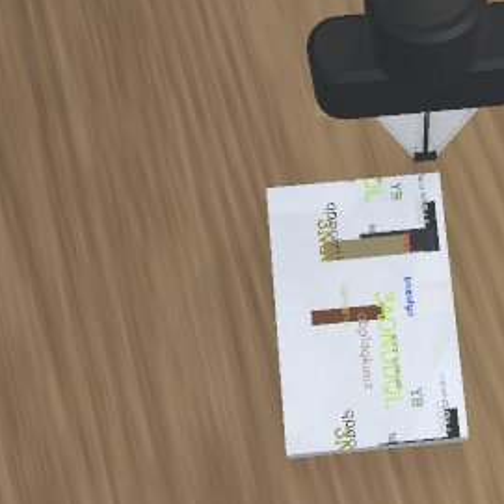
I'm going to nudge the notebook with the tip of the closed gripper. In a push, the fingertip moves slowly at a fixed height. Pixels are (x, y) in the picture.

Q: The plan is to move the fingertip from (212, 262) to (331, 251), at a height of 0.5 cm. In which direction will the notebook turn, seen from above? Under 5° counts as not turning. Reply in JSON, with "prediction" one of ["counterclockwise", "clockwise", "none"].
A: {"prediction": "clockwise"}
